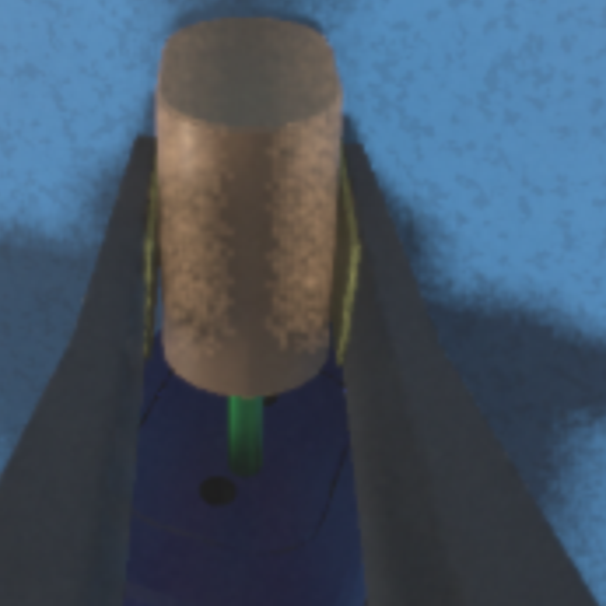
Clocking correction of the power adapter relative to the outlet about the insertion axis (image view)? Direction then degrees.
CW 19 deg
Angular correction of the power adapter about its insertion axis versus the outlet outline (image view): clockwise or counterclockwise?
clockwise
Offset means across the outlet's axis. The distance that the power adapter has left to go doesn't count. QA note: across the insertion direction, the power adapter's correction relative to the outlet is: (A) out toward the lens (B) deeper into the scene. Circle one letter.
A
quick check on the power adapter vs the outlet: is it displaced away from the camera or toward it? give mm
away from the camera, 1.1 mm
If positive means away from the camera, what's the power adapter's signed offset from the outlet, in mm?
+1.1 mm
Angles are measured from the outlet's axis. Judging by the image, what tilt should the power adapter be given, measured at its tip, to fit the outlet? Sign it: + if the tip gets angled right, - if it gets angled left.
-2°
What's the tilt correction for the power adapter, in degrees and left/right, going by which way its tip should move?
2° left
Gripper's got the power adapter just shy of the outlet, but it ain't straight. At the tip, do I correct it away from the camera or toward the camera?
Away
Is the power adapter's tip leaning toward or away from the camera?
It's leaning toward the camera.
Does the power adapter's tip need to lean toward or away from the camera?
It needs to lean away from the camera.
